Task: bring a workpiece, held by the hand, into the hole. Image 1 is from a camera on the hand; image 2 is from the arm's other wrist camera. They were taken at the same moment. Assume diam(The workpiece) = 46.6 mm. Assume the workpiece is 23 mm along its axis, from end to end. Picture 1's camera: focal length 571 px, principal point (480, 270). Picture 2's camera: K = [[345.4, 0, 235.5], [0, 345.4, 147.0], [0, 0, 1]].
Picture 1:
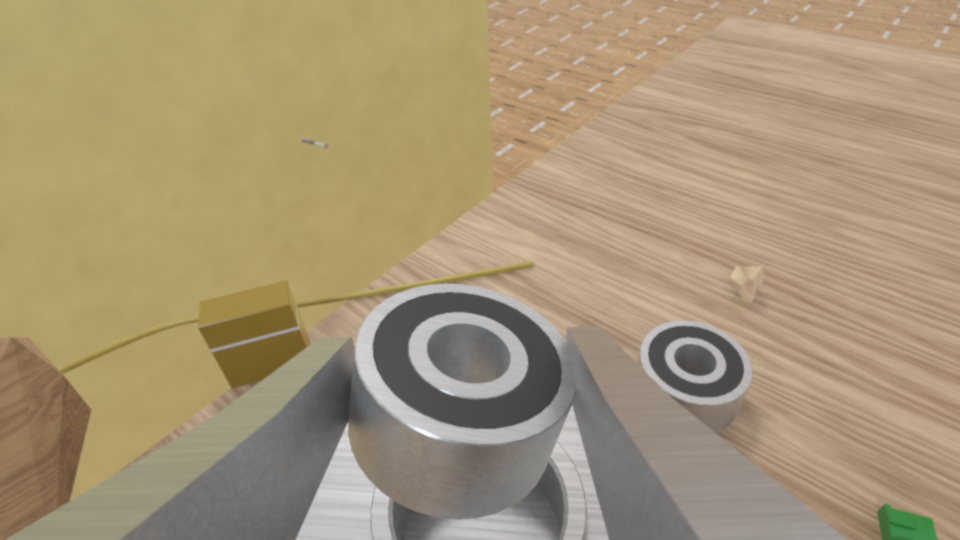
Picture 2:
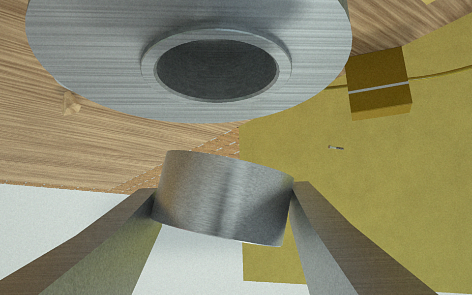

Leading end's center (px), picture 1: (451, 424)
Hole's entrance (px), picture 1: (477, 500)
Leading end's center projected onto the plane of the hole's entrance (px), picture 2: (228, 76)
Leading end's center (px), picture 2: (230, 166)
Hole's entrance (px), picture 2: (217, 76)
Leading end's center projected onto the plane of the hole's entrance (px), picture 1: (461, 500)
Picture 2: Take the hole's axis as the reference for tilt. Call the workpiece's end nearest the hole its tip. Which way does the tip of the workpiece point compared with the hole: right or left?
Right
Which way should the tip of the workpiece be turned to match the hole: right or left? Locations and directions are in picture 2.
Left
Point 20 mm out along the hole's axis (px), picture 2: (217, 123)
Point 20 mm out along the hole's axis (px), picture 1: (474, 462)
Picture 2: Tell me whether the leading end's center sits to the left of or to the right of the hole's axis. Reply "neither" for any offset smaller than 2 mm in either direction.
Right
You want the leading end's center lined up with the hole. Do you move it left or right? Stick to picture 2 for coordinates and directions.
Left
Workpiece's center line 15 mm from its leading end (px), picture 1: (462, 379)
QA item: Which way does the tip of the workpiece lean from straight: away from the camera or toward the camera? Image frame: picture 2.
The tip leans 8° toward the camera.
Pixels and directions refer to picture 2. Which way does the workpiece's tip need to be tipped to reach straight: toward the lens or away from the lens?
Away from the lens, by 8°.
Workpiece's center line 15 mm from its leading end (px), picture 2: (221, 207)
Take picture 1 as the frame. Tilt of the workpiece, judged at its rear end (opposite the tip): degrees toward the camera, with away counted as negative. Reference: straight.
-5°
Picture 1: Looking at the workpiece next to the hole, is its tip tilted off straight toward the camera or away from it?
Its tip is tilted off toward the camera.
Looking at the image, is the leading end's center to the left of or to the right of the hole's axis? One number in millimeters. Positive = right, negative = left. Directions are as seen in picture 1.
-4
